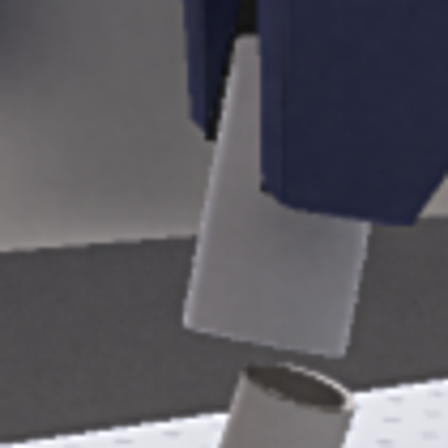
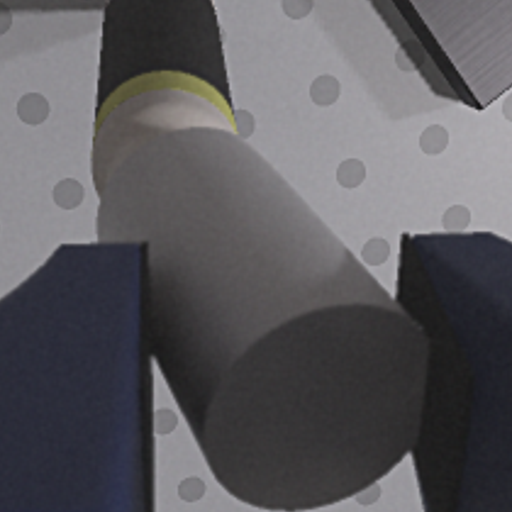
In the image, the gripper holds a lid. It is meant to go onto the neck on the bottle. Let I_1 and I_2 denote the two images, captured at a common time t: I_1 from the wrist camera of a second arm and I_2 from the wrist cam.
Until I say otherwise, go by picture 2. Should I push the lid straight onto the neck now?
Not yet. Swing the lid's tail end 16° left, pivoting on its leading end. Shift the lid 1.9 mm left and 5.1 mm farther from the camera. Then push it straight on.
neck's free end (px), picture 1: (300, 385)
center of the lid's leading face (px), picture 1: (262, 340)
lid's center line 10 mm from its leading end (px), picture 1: (280, 250)
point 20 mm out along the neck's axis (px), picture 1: (358, 215)
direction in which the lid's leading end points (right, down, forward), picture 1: [-0.18, 0.98, 0.01]
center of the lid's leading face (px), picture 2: (187, 214)
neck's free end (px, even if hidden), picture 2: (169, 241)
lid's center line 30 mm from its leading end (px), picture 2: (314, 398)
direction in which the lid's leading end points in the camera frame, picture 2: [-0.27, -0.48, 0.83]
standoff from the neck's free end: 3.7 mm
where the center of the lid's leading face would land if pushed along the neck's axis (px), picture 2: (186, 195)
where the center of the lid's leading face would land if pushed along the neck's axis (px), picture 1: (252, 371)
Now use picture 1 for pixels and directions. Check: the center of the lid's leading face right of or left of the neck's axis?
left
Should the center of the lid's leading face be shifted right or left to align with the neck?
right
